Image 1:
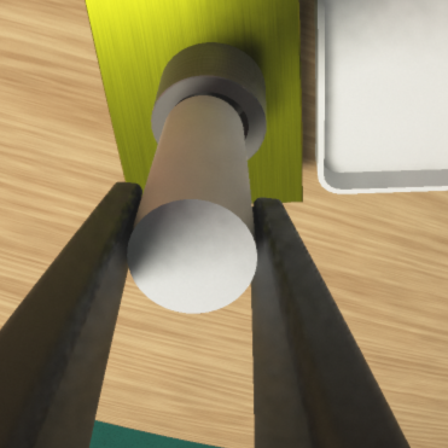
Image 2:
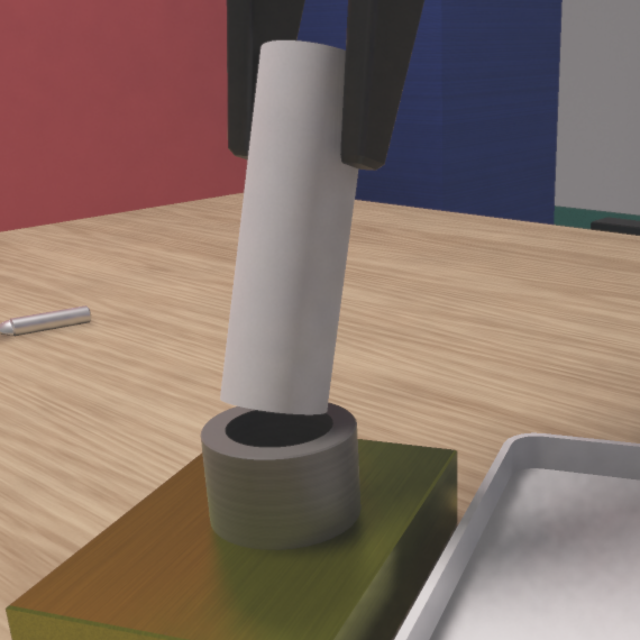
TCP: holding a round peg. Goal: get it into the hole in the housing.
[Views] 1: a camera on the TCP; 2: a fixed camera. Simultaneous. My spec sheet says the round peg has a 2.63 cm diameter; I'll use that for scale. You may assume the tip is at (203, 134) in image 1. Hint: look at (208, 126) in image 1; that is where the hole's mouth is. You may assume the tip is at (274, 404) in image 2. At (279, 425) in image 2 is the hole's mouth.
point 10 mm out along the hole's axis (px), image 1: (206, 143)
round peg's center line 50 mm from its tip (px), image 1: (197, 194)
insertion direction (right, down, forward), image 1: [0.07, -0.65, 0.76]
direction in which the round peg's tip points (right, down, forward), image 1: [0.03, -0.39, 0.92]
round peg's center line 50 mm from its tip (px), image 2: (299, 200)
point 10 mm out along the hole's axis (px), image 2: (276, 387)
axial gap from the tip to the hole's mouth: 5 mm
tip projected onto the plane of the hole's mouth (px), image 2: (275, 424)
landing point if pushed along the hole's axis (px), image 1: (204, 125)

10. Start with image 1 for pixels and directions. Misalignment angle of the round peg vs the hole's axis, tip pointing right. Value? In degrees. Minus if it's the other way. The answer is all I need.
-1

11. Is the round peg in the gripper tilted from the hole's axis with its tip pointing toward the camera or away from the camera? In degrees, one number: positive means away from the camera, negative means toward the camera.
18

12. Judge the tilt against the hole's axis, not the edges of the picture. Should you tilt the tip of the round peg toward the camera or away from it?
toward
